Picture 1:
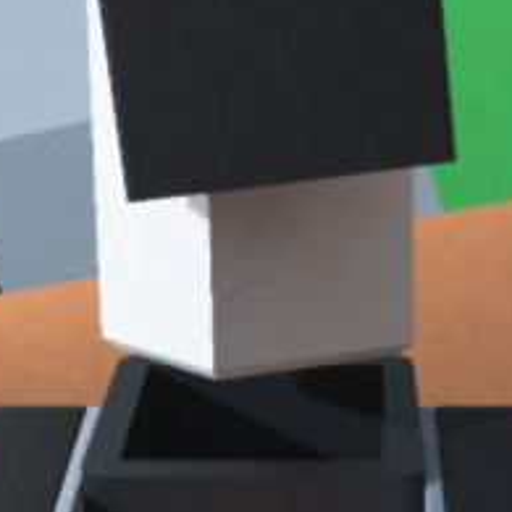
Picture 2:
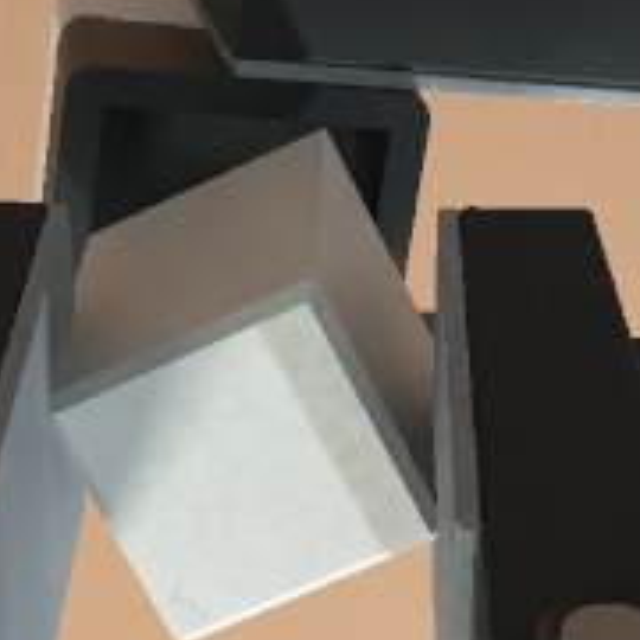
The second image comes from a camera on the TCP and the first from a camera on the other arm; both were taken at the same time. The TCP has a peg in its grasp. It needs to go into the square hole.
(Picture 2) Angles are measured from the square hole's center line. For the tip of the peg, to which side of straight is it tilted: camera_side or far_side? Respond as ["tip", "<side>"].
["tip", "far_side"]
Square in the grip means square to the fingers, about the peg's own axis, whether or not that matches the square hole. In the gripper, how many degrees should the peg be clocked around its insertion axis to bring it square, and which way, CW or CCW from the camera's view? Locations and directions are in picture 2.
26° CW
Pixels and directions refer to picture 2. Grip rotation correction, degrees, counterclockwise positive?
-26°
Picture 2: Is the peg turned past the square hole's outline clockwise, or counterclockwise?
counterclockwise
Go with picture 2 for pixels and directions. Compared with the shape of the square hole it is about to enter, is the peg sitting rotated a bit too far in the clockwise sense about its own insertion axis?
No
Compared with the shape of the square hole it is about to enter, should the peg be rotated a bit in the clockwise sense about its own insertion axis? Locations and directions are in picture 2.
Yes
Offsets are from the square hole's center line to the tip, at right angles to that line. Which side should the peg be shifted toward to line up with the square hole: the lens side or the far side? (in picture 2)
the lens side
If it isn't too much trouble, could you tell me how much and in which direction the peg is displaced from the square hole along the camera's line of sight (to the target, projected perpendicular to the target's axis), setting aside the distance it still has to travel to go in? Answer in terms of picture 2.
0.9 mm away from the camera
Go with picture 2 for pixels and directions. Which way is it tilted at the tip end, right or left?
right
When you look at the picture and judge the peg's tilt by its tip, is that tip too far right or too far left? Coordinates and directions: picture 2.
The tip is too far right.
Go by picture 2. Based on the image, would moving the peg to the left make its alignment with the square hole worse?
No
